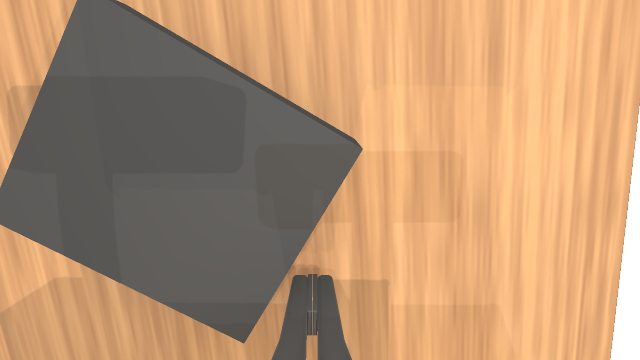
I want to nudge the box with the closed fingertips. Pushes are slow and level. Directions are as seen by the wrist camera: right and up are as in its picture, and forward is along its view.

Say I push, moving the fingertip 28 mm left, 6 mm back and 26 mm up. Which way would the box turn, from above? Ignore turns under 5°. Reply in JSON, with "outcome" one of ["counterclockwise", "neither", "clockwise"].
{"outcome": "neither"}
